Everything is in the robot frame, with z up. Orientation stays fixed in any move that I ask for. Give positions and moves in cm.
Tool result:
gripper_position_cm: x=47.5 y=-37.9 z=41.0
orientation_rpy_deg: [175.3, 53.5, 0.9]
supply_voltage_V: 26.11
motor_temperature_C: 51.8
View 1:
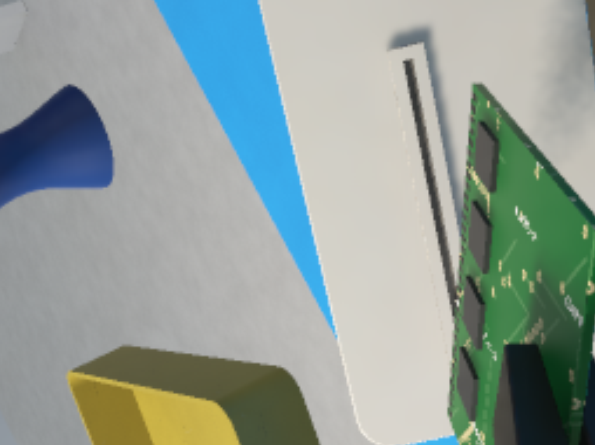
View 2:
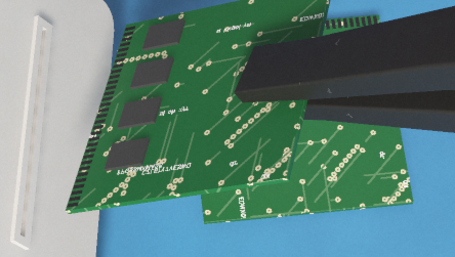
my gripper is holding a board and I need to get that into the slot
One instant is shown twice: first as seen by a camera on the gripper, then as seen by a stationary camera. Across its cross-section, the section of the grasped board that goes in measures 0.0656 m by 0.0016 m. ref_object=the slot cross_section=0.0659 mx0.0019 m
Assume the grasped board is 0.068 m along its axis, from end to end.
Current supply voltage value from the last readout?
26.11 V
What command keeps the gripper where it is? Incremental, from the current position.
x=0.0 y=0.0 z=0.0
